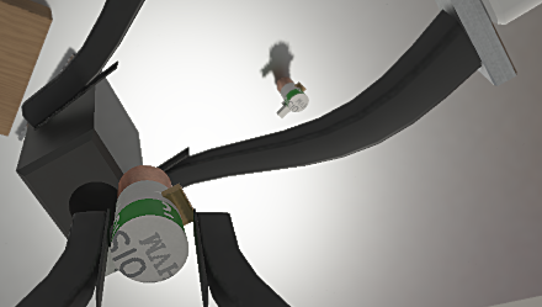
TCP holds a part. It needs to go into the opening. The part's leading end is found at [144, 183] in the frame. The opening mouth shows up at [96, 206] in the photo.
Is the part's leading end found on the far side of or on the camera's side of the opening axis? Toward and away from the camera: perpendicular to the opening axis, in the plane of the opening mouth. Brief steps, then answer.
Tip at [144, 183], opening at [96, 206]
Gap along the axis ≈ 9.0 mm
Pushed straight in, it lands at [142, 168]
Its miss has a component of 35.4 px towards the camera
Scale that way ≈ 3.03 px/mm
Offset = 35.4 / 3.03 = 11.7 mm
Answer: Camera's side
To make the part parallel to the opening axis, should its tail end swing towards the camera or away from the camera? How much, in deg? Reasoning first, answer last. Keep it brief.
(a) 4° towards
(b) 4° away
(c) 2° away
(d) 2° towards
Tip at [144, 183]
30 mm back along its center line: [148, 238]
If it were straight, that would be at [152, 246]
The difference has a component of 8.3 px towards the camera
At about 3.66 px/mm, that's 8.3 / 3.66 = 2.3 mm
Its tail end leans asin(2.3 / 30) = 4° that way, so its tip points away from the camera
Answer: b
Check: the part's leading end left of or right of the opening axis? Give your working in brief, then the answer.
Tip at [144, 183], opening at [96, 206]
Gap along the axis ≈ 9.0 mm
Pushed straight in, it lands at [142, 168]
Its miss has a component of 47.8 px right
Scale that way ≈ 3.47 px/mm
Offset = 47.8 / 3.47 = 13.8 mm
Answer: Right
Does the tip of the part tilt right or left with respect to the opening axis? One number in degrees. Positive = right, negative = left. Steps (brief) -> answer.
Tip at [144, 183]
30 mm back along its center line: [148, 238]
If it were straight, that would be at [152, 246]
The difference has a component of 3.5 px left
At about 4.42 px/mm, that's 3.5 / 4.42 = 0.8 mm
Its tail end leans asin(0.8 / 30) = 2° that way, so its tip points right
Answer: 2
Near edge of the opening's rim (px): [94, 181]
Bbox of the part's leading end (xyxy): [125, 166, 163, 200]
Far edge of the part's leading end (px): [144, 200]
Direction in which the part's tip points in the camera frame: [-0.01, -0.44, 0.90]
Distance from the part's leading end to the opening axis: 18.1 mm
